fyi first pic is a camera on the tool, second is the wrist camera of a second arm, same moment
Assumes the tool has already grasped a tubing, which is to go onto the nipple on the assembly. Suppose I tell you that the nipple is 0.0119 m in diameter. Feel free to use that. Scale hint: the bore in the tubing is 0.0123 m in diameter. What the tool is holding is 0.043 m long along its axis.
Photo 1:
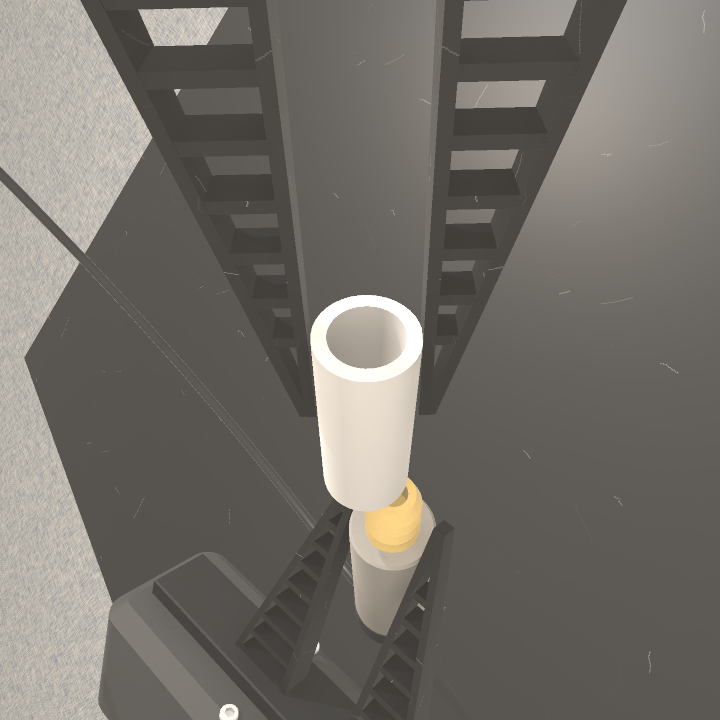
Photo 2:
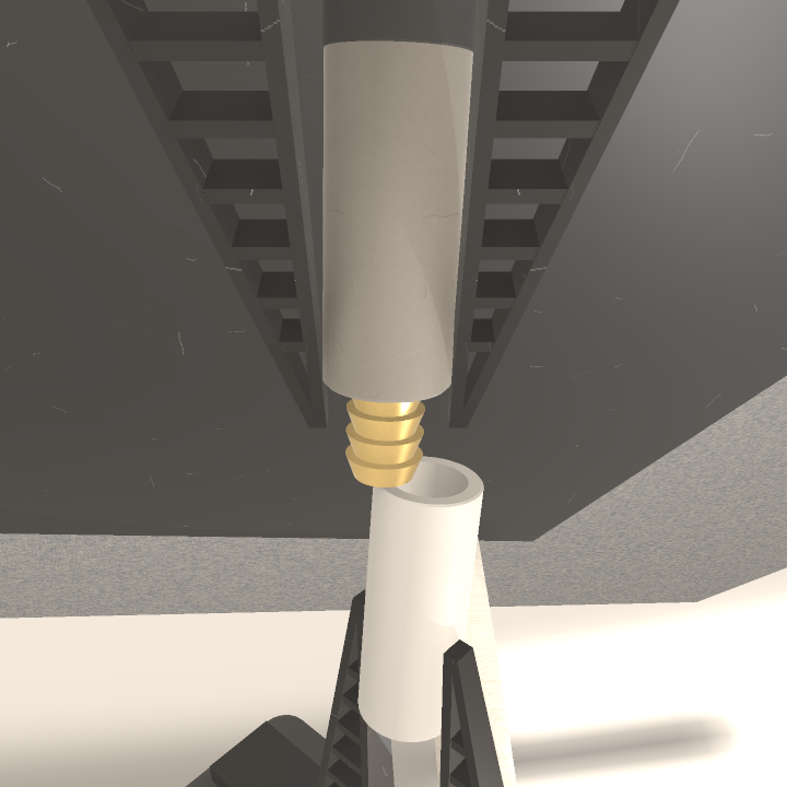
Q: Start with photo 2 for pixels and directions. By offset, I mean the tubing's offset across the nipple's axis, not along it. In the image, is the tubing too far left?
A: No

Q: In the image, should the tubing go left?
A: Yes

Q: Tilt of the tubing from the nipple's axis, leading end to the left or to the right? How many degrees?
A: 2° right

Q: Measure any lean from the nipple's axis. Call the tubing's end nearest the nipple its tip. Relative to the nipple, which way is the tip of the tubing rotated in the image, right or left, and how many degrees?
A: Right, 2 degrees

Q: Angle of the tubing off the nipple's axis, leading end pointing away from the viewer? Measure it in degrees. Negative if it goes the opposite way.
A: 0

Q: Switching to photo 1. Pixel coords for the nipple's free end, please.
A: (393,493)

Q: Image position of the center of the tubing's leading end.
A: (365,472)

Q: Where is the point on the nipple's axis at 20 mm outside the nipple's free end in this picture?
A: (394,439)

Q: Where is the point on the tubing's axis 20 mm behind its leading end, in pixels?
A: (366,419)

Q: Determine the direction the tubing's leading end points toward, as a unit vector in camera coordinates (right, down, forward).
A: [0.00, 0.62, 0.78]

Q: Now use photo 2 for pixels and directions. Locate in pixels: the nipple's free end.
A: (383,473)

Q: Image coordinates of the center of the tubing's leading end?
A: (428,478)

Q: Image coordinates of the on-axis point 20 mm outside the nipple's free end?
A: (379,583)

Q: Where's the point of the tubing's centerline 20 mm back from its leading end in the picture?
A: (418,588)

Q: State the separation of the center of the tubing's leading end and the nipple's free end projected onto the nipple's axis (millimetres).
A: 0.4

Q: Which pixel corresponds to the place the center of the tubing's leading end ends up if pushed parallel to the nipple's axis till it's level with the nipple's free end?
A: (428,476)

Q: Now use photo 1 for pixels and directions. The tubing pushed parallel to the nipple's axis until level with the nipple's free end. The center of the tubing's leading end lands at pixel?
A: (365,473)

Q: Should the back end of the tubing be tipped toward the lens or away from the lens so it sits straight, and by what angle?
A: Away from the lens, 2°

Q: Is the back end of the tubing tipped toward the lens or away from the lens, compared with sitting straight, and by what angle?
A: Toward the lens, 2°
